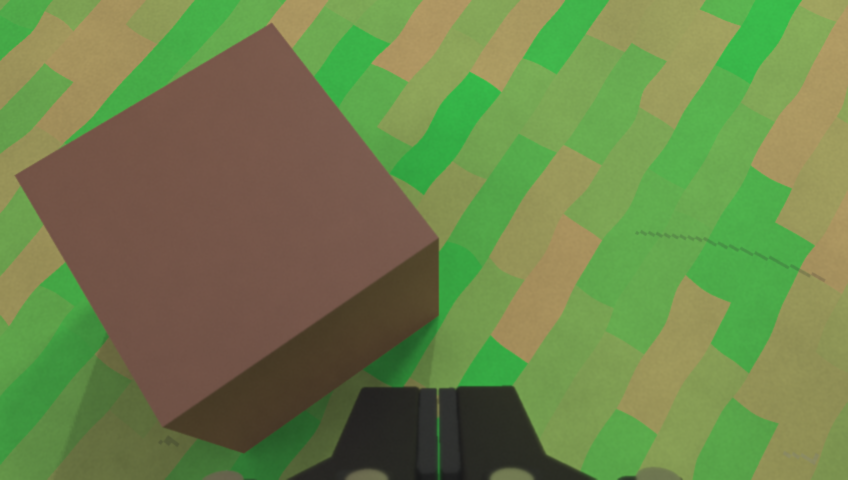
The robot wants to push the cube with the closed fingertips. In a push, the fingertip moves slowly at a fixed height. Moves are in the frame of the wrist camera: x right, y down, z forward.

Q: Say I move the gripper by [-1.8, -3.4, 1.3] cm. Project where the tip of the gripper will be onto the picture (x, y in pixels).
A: [321, 208]

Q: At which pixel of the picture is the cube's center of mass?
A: [256, 255]

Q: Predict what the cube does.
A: It slides, and turns counterclockwise by about 25° (seen from above).
